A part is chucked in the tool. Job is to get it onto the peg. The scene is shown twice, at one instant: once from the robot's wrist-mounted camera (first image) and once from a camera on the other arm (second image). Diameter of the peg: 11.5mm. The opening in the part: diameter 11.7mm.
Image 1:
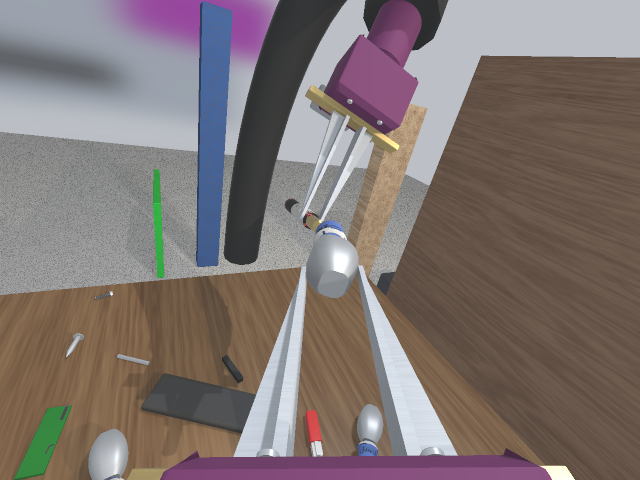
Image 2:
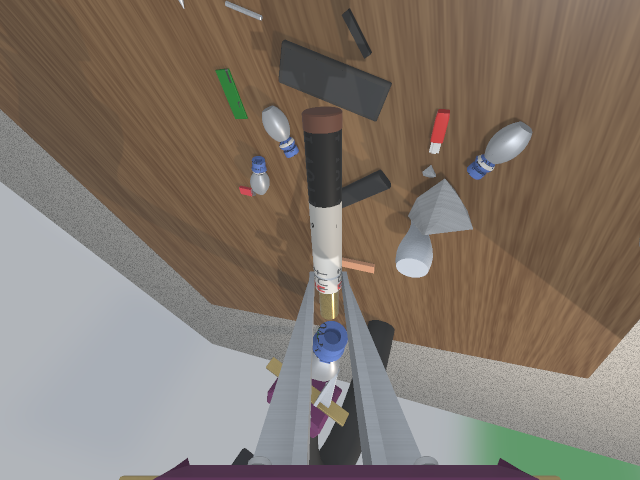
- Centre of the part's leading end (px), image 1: (329, 233)
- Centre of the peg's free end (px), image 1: (319, 227)
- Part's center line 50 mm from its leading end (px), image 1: (331, 265)
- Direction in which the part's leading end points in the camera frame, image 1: [0.00, -0.40, 0.91]
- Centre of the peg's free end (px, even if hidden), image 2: (329, 314)
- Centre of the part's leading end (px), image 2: (332, 335)
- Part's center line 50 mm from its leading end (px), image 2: (321, 358)
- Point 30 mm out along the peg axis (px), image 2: (330, 342)
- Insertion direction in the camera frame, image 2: [-0.04, -0.81, -0.58]
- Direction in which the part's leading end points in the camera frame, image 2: [0.15, -0.63, -0.77]
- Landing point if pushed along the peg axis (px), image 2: (331, 315)
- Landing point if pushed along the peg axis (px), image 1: (321, 227)
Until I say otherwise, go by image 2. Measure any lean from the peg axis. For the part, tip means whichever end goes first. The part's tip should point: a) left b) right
a
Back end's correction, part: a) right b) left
a
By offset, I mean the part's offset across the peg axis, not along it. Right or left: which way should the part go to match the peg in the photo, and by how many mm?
Left, 2 mm
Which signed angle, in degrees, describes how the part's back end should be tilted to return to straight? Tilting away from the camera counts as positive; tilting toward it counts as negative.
-15.2°
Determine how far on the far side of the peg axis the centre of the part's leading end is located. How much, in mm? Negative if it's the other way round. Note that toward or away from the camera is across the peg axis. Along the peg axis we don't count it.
-1
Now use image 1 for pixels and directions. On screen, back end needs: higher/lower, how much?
Higher, 7.6°
